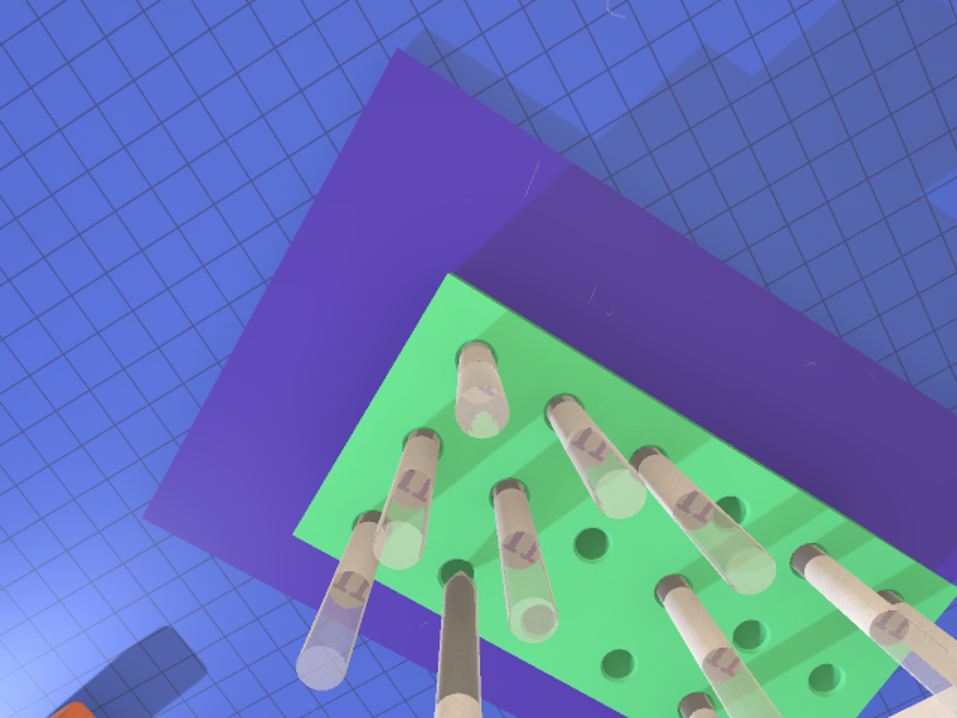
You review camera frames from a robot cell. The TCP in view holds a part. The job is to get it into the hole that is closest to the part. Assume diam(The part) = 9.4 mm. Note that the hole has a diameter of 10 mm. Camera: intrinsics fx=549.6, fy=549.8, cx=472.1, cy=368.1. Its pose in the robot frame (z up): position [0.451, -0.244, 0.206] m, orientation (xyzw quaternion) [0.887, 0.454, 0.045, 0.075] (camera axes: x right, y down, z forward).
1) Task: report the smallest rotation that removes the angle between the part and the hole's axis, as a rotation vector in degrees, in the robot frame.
[0, 0, 0]
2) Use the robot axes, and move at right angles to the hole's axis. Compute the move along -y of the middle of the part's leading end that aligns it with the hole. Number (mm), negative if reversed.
1
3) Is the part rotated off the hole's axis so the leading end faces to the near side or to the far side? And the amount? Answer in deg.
0°
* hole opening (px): (457, 576)
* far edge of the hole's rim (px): (457, 591)
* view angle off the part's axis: 30°
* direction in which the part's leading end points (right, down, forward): [-0.01, -0.17, 0.98]
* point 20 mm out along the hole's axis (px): (456, 618)
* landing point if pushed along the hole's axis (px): (460, 572)
